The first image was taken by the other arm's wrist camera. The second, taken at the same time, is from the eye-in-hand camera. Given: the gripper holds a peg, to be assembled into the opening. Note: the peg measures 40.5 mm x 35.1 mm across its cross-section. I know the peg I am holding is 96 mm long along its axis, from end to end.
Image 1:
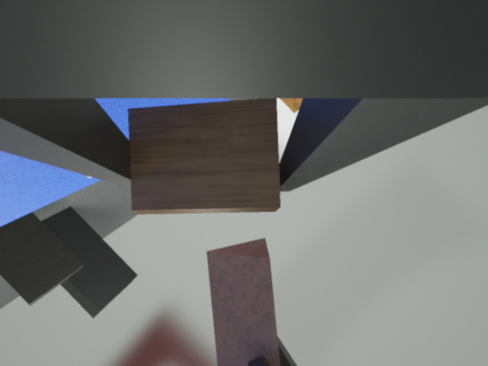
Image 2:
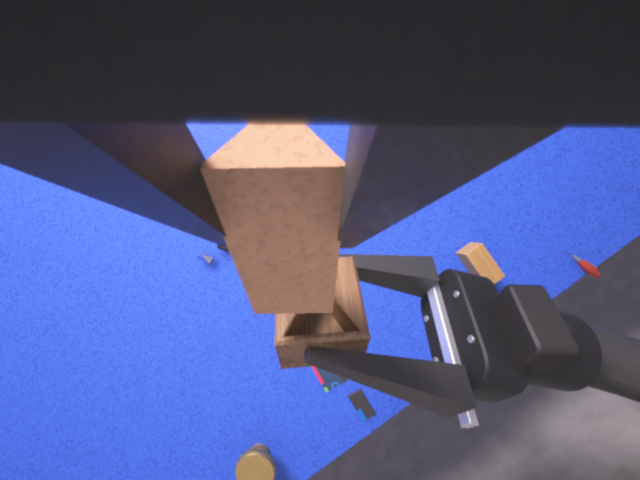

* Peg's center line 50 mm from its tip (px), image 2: [287, 237]
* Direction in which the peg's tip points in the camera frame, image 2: [0.01, 0.60, 0.80]

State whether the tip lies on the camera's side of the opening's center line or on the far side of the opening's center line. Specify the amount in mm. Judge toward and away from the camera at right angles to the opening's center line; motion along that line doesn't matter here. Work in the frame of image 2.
Camera's side, 0.6 mm
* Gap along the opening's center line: 25.8 mm
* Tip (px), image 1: [246, 248]
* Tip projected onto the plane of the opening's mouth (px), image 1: [245, 202]
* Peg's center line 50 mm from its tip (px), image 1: [255, 334]

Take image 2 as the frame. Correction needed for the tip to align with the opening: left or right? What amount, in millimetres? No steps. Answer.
Right, 14.6 mm

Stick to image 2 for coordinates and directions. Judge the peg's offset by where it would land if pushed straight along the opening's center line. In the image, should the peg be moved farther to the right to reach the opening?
Yes
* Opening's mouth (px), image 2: [320, 312]
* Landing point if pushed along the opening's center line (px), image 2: [296, 314]
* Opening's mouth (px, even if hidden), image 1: [242, 205]
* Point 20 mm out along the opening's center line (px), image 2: [320, 296]
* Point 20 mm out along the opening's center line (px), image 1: [243, 244]

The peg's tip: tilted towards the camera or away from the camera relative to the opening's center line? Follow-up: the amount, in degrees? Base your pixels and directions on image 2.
Away, 3°

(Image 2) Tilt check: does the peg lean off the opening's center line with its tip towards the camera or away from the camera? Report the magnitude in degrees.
Away, 3°
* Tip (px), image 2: [294, 293]

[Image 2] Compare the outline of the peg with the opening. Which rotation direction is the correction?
Counterclockwise
